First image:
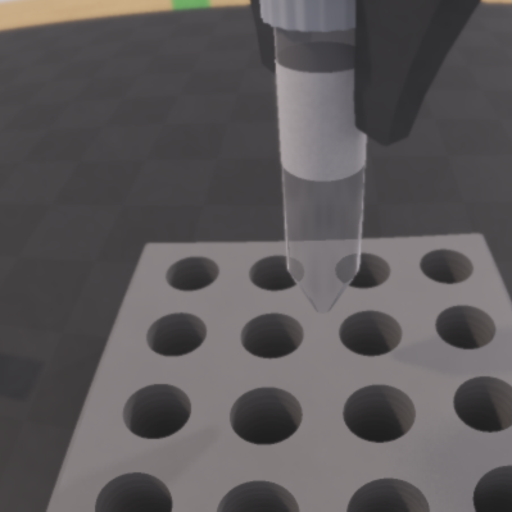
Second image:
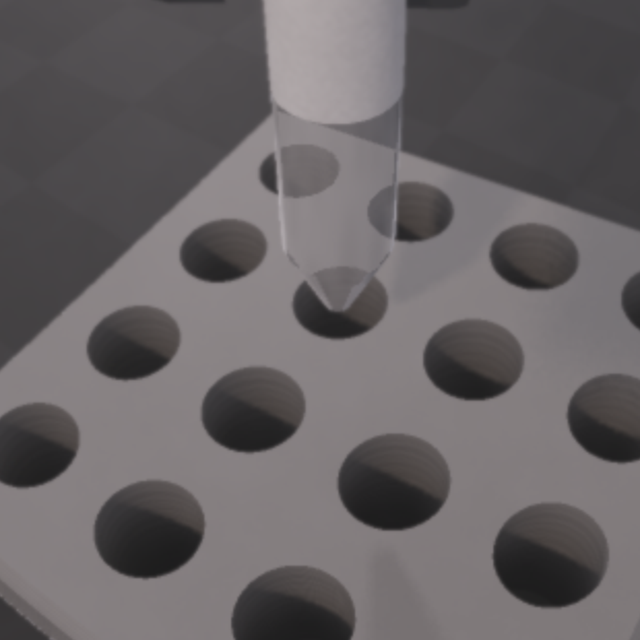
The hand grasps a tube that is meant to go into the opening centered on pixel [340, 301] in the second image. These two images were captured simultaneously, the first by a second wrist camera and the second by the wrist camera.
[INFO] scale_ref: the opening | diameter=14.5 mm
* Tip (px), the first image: (322, 307)
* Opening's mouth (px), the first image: (370, 332)
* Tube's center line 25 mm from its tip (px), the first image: (323, 205)
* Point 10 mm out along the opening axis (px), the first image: (373, 300)
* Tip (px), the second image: (337, 301)
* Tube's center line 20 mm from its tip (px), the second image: (338, 186)
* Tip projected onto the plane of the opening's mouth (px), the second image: (342, 372)
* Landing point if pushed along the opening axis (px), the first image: (323, 358)

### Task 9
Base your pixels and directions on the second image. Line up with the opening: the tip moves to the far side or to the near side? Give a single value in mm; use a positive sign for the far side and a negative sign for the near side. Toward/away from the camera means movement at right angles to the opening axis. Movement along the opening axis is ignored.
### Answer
+13.1

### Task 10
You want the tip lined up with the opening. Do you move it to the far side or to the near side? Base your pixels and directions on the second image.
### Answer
Far side

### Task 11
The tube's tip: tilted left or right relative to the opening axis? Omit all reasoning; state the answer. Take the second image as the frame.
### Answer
Left

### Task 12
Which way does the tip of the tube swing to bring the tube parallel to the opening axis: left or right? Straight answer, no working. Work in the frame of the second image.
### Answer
Right
